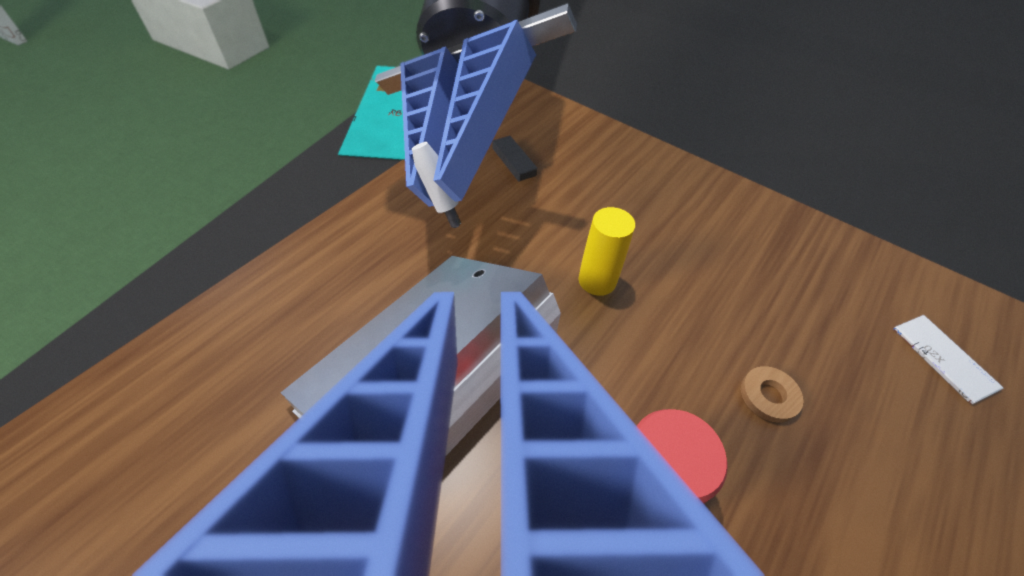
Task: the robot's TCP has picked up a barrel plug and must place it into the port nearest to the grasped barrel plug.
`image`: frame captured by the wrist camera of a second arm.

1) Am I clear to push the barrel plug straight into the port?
Yes. It's lined up and straight, so guide it straight in.
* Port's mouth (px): x=478, y=273
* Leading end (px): x=456, y=225
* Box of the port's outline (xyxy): [473, 270, 484, 277]
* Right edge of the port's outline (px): x=484, y=271
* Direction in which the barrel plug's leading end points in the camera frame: [0.34, 0.79, 0.51]
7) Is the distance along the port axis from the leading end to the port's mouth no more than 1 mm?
No
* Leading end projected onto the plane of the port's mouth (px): x=478, y=273
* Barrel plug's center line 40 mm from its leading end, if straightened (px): x=421, y=149
